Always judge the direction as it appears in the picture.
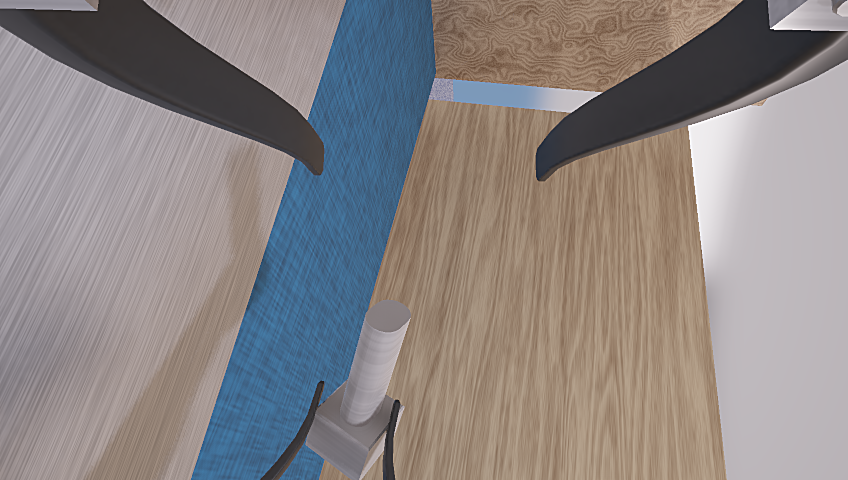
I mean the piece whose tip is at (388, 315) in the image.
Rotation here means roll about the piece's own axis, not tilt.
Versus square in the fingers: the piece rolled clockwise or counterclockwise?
clockwise

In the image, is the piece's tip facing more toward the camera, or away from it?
toward
